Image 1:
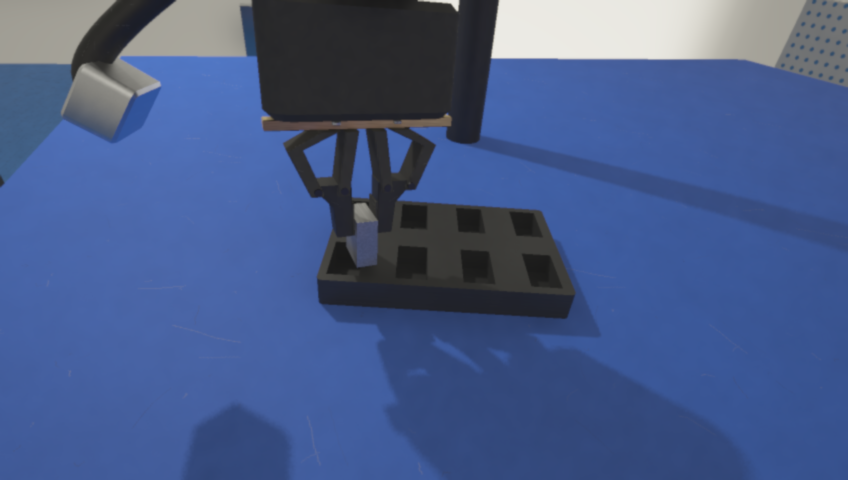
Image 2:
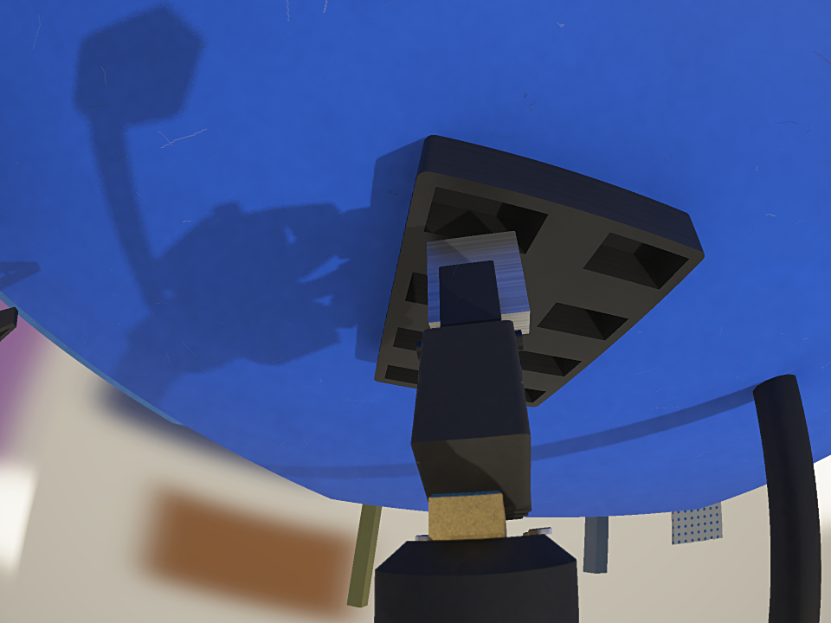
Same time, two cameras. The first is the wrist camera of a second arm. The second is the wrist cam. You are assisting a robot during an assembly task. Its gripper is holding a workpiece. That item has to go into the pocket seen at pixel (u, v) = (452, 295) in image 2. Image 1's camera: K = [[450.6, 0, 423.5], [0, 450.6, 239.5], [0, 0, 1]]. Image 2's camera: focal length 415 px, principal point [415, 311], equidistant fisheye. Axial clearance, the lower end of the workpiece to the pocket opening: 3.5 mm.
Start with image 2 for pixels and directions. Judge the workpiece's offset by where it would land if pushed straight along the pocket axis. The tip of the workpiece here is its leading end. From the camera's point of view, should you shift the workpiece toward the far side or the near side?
The far side
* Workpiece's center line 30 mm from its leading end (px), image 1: [361, 213]
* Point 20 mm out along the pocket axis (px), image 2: [449, 338]
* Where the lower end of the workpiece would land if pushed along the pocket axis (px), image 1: [361, 259]

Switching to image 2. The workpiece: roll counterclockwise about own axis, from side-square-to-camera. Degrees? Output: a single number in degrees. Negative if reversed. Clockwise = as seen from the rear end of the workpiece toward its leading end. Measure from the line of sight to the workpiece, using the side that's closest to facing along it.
2

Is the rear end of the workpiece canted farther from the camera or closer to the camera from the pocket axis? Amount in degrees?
Farther, 1°
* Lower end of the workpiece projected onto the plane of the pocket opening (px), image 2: [473, 241]

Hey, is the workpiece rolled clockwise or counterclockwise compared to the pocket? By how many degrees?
Counterclockwise, 22°

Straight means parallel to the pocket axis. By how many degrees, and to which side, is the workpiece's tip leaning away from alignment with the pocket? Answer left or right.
7 degrees, left
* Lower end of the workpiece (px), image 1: [361, 255]
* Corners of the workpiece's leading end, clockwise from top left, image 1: [346, 246], [365, 244], [377, 264], [357, 267]
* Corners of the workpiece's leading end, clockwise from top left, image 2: [426, 241], [514, 230], [515, 255], [433, 265]
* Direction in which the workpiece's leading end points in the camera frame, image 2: [0.00, -0.85, 0.53]
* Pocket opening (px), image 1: [412, 261]
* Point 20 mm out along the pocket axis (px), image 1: [414, 236]
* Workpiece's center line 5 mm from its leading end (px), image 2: [474, 260]
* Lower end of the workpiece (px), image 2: [472, 248]
